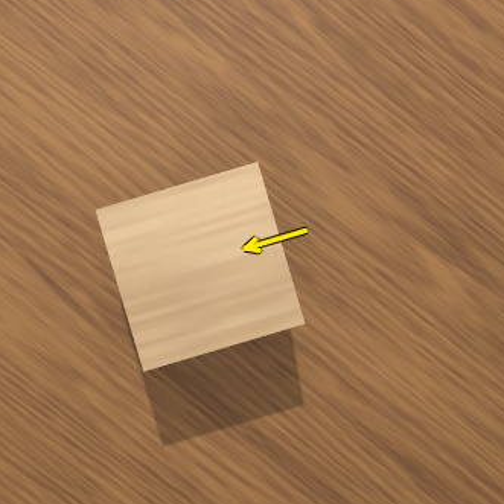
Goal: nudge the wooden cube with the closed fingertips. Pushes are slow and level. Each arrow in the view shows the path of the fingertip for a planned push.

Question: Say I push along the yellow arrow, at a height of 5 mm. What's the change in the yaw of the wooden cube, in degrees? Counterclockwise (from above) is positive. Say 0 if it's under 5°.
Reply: 0
